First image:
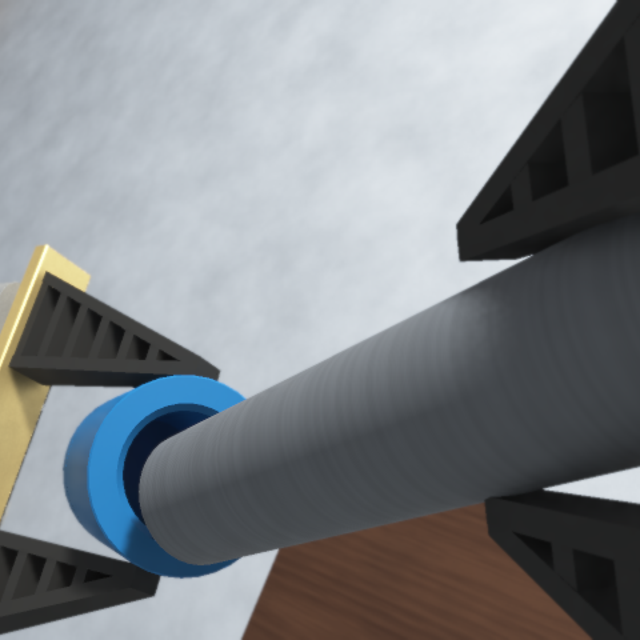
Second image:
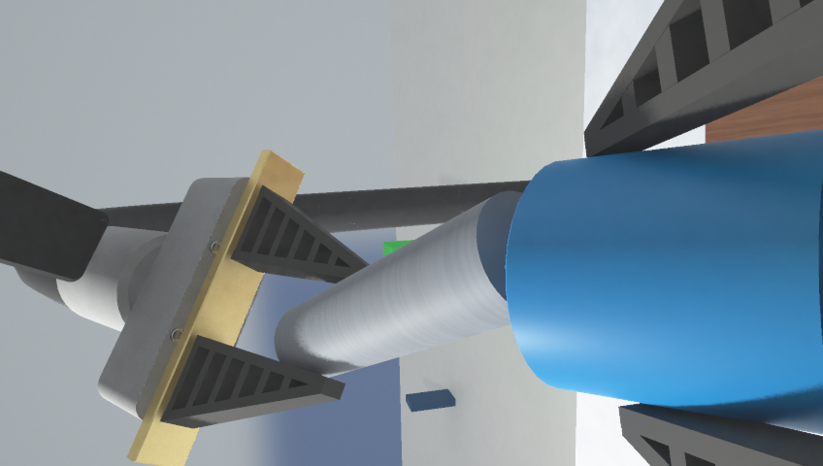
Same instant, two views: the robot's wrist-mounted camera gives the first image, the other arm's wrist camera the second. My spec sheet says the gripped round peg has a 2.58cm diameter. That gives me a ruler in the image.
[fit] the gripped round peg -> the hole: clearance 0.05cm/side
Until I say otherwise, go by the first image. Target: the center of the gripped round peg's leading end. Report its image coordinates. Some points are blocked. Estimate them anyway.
[197, 497]
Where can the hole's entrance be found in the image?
[187, 474]
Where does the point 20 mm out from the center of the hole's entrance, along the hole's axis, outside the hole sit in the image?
[213, 476]
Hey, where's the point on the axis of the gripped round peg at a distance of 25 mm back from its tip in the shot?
[270, 471]
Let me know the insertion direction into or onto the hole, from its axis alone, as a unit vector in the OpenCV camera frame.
[-0.26, 0.17, 0.95]
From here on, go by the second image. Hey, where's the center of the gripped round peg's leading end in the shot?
[526, 251]
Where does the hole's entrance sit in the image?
[568, 273]
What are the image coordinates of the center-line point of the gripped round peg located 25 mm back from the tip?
[452, 282]
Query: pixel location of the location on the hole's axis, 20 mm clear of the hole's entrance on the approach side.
[482, 271]
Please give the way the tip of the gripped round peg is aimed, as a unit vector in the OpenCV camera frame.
[0.55, -0.32, -0.77]
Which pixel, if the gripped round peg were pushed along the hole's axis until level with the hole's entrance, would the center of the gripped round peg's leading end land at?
[571, 250]
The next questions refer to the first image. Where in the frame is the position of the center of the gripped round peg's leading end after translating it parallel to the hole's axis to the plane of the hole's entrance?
[185, 495]
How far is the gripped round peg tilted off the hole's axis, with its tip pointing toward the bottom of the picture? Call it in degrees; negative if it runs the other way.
12
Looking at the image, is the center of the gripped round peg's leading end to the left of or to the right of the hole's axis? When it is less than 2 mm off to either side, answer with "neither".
neither
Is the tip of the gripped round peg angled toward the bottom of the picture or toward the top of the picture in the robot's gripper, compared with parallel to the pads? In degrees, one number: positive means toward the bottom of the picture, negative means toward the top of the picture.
14
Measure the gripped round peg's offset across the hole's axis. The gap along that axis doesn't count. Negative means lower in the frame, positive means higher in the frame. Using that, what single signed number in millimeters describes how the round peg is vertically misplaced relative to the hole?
-4 mm
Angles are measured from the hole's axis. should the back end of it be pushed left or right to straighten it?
left
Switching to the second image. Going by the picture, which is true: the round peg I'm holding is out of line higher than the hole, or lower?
higher
